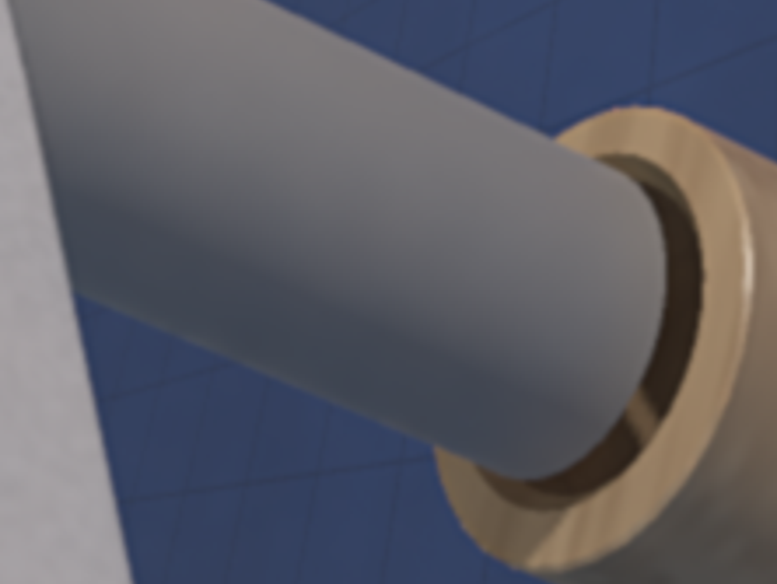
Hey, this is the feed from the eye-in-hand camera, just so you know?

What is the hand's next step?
It's lined up and straight, so guide it straight in.
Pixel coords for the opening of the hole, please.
[570, 323]
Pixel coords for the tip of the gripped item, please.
[551, 316]
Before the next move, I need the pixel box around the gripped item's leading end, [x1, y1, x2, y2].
[453, 167, 665, 479]
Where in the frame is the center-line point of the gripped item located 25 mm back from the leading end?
[327, 214]
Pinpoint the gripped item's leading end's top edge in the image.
[608, 168]
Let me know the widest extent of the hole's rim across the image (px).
326
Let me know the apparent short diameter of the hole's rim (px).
199
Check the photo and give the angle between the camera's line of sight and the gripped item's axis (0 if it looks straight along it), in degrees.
56
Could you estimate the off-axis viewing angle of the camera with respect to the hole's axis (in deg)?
55
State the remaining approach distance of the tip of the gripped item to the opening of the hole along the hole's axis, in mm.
2.2 mm
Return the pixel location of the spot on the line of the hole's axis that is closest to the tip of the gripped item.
[551, 315]
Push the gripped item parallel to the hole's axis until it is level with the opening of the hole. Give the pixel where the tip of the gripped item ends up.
[570, 325]
